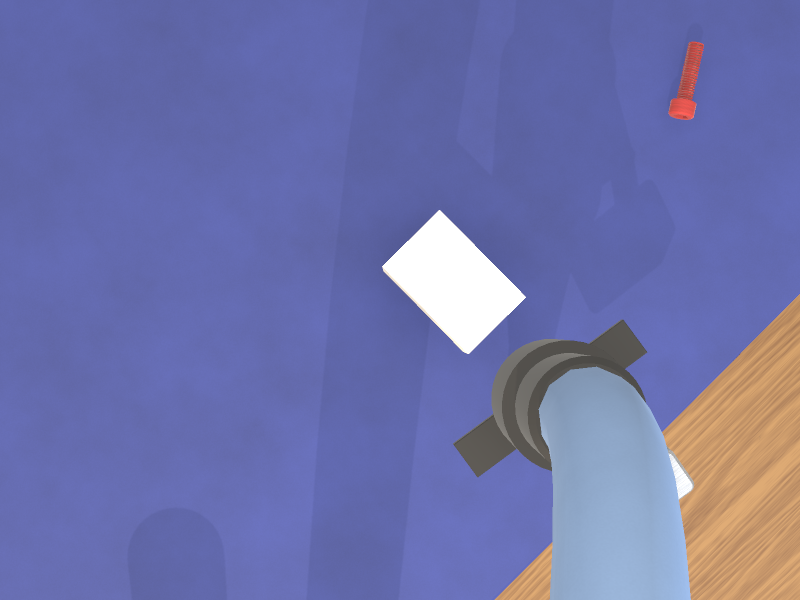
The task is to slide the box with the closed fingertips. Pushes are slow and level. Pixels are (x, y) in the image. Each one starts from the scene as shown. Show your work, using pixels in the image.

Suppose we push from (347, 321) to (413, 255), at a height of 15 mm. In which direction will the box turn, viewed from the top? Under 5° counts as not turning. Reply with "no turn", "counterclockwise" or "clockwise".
Center of mass: (451, 283)
Looking along the push, its line passes 28 mm left of the center of mass.
Pushing on the left turns it clockwise.
Answer: clockwise

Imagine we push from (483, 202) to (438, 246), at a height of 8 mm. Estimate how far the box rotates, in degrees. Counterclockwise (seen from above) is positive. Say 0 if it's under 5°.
Center of mass: (451, 283)
Looking along the push, its line passes 22 mm right of the center of mass.
Pushing on the right turns it counterclockwise.
Answer: 29

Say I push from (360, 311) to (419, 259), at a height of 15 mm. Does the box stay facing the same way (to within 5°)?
Center of mass: (451, 283)
Looking along the push, its line passes 24 mm left of the center of mass.
Pushing on the left turns it clockwise.
Answer: No

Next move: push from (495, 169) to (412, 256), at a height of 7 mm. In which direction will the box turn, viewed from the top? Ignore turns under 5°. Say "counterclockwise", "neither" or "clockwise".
Center of mass: (451, 283)
Looking along the push, its line passes 29 mm right of the center of mass.
Pushing on the right turns it counterclockwise.
Answer: counterclockwise

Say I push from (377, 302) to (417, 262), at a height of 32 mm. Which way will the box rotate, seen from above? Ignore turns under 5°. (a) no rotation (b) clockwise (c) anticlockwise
Center of mass: (451, 283)
Looking along the push, its line passes 23 mm left of the center of mass.
Pushing on the left turns it clockwise.
Answer: b

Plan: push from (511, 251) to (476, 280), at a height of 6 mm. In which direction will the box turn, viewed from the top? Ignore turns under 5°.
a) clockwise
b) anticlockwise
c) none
Center of mass: (451, 283)
Looking along the push, its line passes 8 mm left of the center of mass.
Pushing on the left turns it clockwise.
Answer: a

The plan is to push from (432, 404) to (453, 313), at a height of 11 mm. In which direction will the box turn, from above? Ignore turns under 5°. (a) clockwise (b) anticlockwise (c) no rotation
Center of mass: (451, 283)
Looking along the push, its line passes 6 mm right of the center of mass.
Pushing on the right turns it counterclockwise.
Answer: b

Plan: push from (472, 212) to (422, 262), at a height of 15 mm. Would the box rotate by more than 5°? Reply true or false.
Center of mass: (451, 283)
Looking along the push, its line passes 22 mm right of the center of mass.
Pushing on the right turns it counterclockwise.
Answer: true
